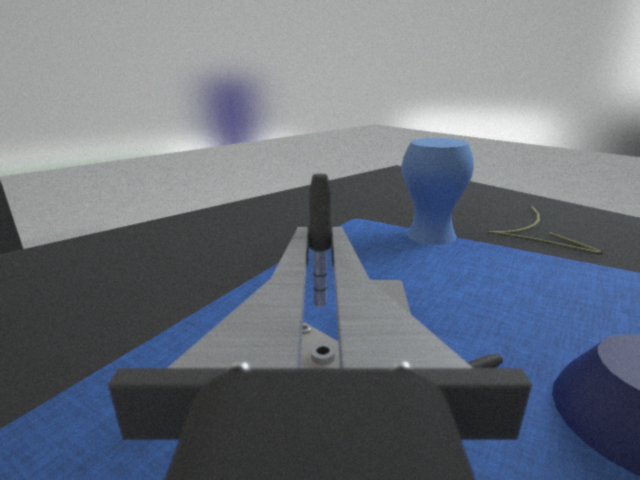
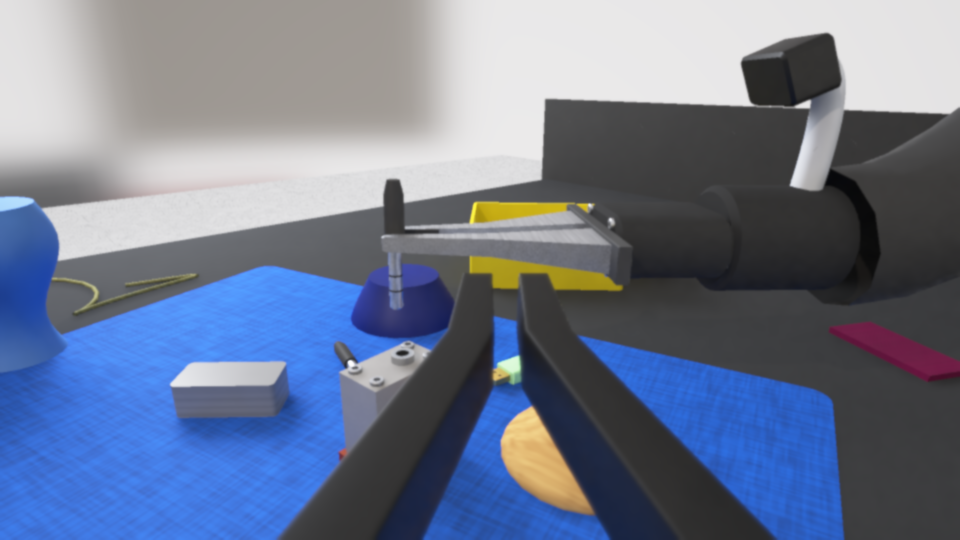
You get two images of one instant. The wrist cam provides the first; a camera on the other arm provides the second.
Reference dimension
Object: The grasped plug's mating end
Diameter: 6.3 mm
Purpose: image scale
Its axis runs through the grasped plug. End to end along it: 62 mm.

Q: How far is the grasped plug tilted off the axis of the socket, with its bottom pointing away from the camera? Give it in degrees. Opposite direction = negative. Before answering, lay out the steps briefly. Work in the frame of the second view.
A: If it were straight, the grasped plug would be seen about 67° from end-on
It's seen about 69° from end-on
Its upper end leans 69 - 67 = 2° farther from the camera, so its bottom points closer to the camera
So: -2
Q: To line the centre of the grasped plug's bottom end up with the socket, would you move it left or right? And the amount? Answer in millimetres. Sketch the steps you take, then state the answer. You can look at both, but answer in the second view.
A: Bottom at (396, 307), socket at (402, 353)
Gap along the axis ≈ 25.1 mm
Pushed straight in, it lands at (398, 354)
Its miss has a component of 3.6 px left
Scale that way ≈ 2.01 px/mm
Offset = 3.6 / 2.01 = 1.8 mm
So: right, 1.8 mm
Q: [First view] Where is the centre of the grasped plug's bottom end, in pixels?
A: (319, 304)
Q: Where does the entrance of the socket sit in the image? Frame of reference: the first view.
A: (322, 350)
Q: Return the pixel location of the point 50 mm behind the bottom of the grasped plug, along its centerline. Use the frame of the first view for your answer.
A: (319, 203)
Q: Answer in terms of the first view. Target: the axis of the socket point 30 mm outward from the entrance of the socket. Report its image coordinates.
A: (321, 297)
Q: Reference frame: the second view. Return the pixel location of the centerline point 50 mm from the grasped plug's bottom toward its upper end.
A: (393, 206)
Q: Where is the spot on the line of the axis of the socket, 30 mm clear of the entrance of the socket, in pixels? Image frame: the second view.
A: (400, 297)
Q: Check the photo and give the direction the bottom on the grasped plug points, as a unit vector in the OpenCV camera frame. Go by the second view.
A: [-0.02, 0.95, 0.30]
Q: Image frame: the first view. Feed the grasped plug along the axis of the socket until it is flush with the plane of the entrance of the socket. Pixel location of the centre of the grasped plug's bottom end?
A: (321, 348)
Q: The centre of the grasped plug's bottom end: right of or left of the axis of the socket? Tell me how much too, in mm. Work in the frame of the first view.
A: left, 0.8 mm
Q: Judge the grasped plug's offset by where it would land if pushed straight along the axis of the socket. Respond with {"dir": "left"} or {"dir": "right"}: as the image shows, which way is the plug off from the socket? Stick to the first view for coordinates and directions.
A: {"dir": "left"}
